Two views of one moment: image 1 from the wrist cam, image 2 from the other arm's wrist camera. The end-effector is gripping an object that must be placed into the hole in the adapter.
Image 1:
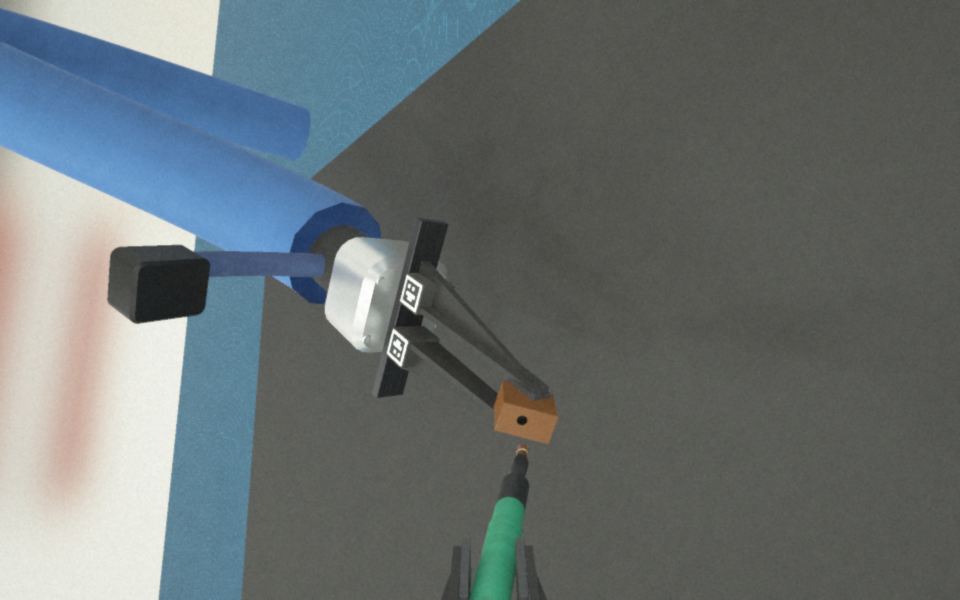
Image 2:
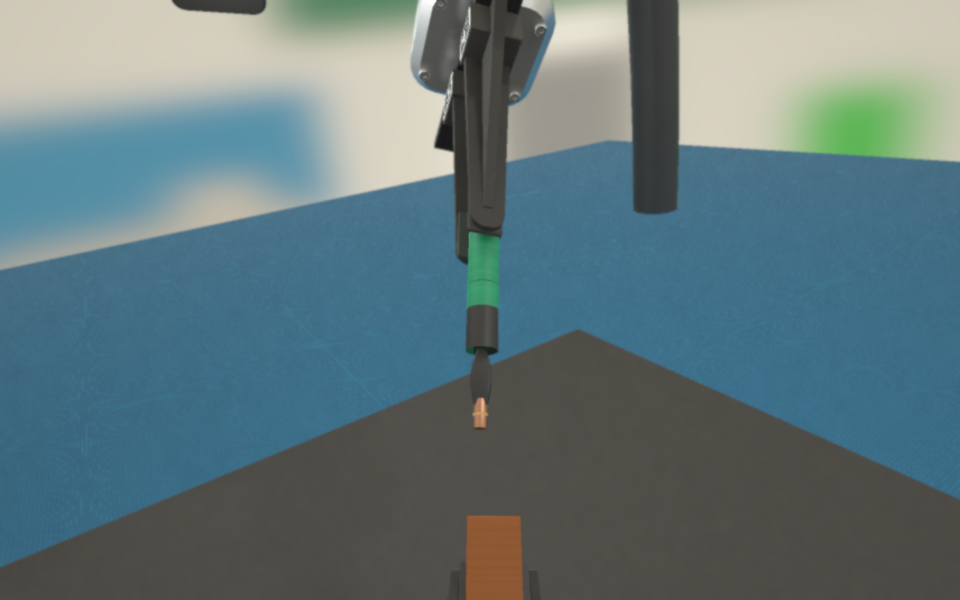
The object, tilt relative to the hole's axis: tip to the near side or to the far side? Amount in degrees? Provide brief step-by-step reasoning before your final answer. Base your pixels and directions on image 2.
Tip at (480, 428)
50 mm back along its center line: (483, 273)
If it were straight, that would be at (480, 287)
The difference has a component of 15.5 px to the near side
At about 1.78 px/mm, that's 15.5 / 1.78 = 8.7 mm
Its rear end leans asin(8.7 / 50) = 10° that way, so its tip points to the far side
Final answer: Far side, 10 deg
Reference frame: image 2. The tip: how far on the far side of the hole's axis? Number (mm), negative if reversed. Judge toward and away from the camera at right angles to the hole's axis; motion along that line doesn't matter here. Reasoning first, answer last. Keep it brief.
Image 2: tip at (480, 428), hole at (490, 525)
Image 1: tip at (523, 448), hole at (522, 420)
Let g be the gap along the axis, d the offset away from image 2's camera, and s the offset to the right in image 2
s ≈ -2.8 mm
In image 2 it looks 26.0 mm out along the axis: 0.98 g - 0.22 d = 26.0
In image 1 it looks -0.7 mm across the axis (right is positive): 0.93 d - 0.37 s = -0.7
Solving: g = 26.1 mm, d = -1.9 mm
Final answer: -1.9
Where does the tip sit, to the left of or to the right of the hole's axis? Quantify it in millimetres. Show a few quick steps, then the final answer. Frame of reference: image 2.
Tip at (480, 428), hole at (490, 525)
Gap along the axis ≈ 26.2 mm
Pushed straight in, it lands at (479, 523)
Its miss has a component of 10.6 px left
Scale that way ≈ 3.78 px/mm
Offset = 10.6 / 3.78 = 2.8 mm
Final answer: Left, 2.8 mm
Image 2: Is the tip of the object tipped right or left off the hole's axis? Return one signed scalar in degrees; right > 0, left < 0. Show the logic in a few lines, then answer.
Tip at (480, 428)
50 mm back along its center line: (483, 273)
If it were straight, that would be at (480, 287)
The difference has a component of 2.8 px right
At about 3.03 px/mm, that's 2.8 / 3.03 = 0.9 mm
Its rear end leans asin(0.9 / 50) = 1° that way, so its tip points left
Final answer: -1
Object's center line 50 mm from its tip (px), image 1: (503, 539)
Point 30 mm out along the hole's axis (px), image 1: (526, 462)
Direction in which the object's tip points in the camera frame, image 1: [0.19, -0.27, 0.94]
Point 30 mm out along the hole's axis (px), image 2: (489, 418)
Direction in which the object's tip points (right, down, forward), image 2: [-0.02, 0.91, -0.41]
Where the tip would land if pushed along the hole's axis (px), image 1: (519, 413)
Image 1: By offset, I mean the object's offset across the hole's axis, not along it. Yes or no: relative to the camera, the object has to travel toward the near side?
No
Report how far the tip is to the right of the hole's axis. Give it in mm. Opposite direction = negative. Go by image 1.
-0.7
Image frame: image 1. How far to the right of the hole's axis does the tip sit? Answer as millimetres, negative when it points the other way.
-0.7
